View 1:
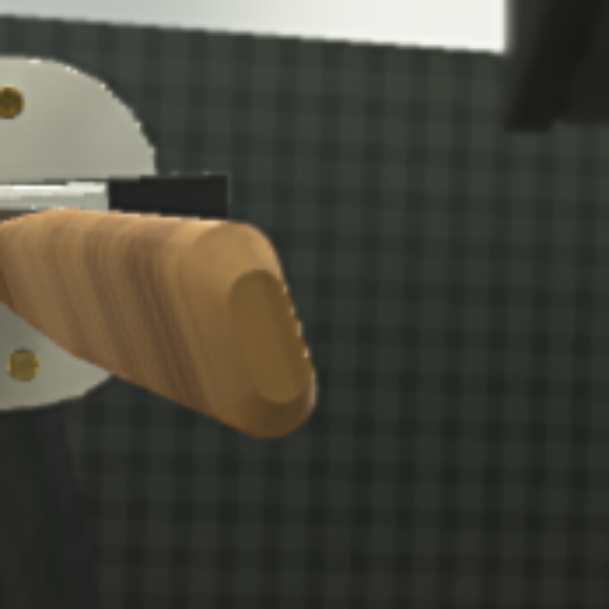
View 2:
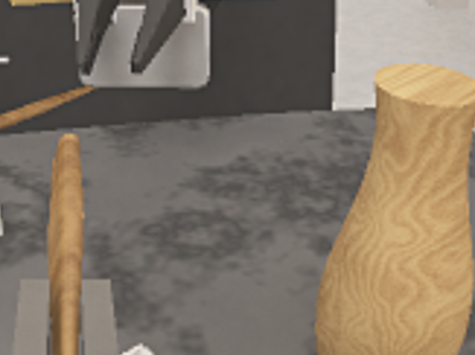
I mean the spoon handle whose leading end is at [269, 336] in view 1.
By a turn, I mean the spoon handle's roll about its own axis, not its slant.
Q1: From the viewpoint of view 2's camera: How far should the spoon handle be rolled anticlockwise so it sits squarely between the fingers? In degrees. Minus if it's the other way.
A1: 16
